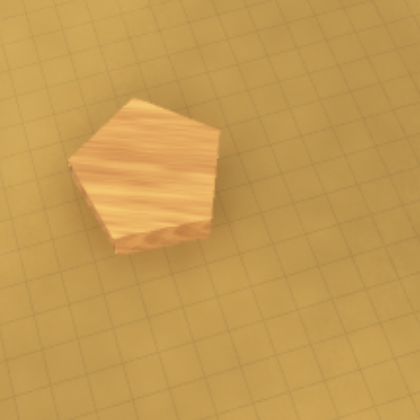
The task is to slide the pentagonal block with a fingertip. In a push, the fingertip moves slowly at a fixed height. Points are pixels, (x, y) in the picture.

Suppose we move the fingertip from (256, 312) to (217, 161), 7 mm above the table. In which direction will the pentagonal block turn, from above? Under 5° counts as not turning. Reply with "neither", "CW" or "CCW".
CCW
